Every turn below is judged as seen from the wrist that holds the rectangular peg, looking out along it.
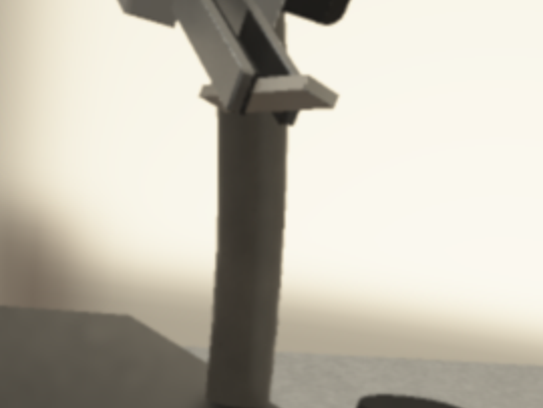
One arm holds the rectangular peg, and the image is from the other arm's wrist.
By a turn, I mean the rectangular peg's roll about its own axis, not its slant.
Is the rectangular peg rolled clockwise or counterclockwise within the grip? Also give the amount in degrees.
17° counterclockwise

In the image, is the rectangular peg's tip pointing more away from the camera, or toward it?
Toward
